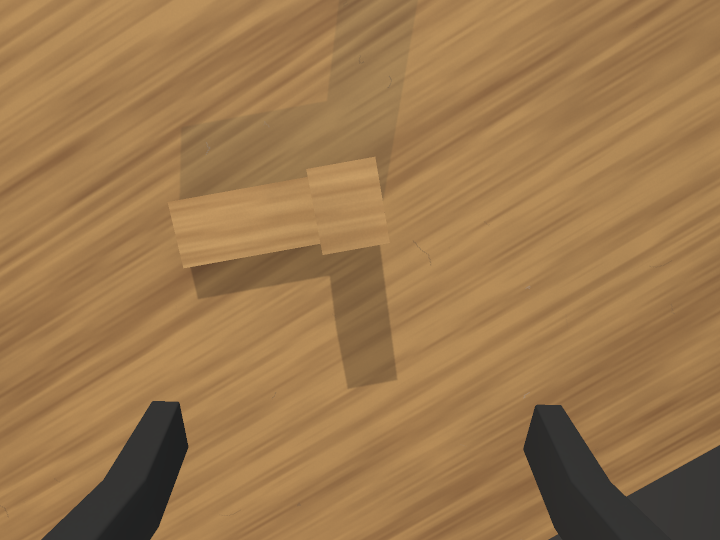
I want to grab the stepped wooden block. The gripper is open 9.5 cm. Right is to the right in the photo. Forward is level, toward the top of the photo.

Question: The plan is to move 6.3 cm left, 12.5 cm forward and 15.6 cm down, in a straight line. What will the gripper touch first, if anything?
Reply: The stepped wooden block

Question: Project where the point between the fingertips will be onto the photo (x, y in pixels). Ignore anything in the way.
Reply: (238, 83)
